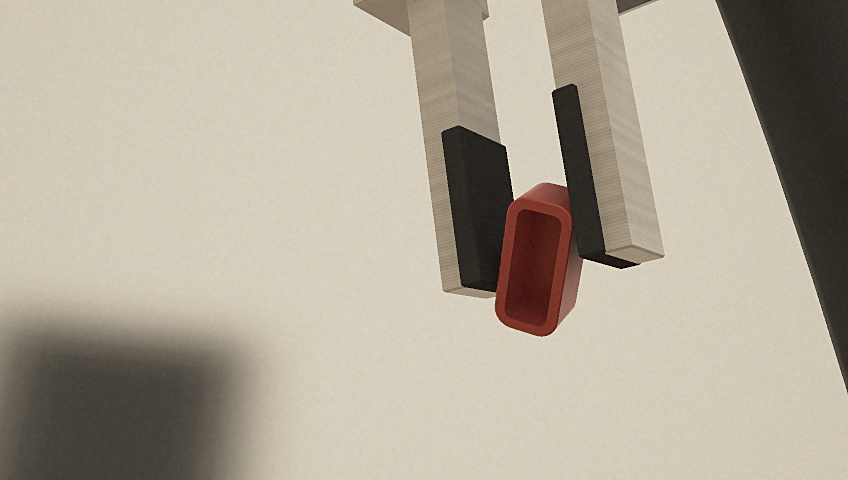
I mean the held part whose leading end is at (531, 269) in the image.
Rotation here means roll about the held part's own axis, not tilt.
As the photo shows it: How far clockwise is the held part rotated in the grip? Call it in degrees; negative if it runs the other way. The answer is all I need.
29

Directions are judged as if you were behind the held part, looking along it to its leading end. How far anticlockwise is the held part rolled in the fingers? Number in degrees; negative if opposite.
29

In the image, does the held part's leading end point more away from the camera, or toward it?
toward

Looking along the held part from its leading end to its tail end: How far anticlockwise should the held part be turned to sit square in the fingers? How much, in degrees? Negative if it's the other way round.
29

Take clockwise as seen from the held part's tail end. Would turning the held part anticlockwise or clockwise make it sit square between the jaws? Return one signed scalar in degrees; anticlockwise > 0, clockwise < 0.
-29
